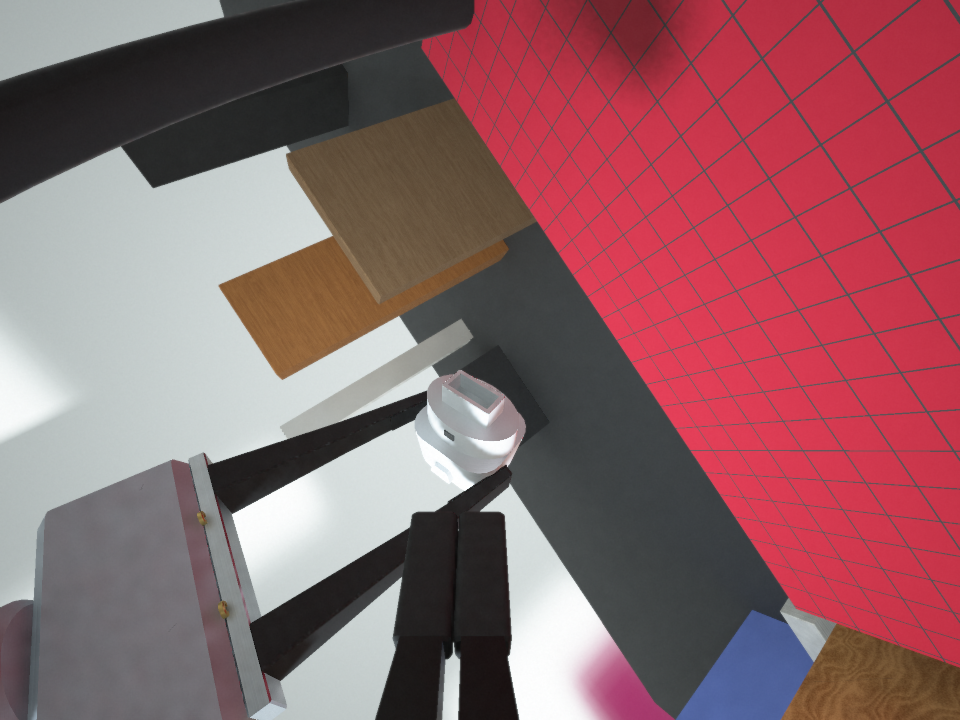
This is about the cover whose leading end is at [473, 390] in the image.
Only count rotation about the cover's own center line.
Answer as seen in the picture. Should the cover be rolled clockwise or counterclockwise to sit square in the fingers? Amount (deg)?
clockwise, 17°
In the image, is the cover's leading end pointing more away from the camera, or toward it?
toward
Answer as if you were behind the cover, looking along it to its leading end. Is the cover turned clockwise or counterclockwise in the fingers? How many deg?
clockwise, 17°
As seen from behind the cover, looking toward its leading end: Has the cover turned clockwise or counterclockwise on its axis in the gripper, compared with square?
clockwise
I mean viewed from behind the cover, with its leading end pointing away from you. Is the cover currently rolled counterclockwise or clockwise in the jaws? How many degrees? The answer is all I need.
clockwise, 17°
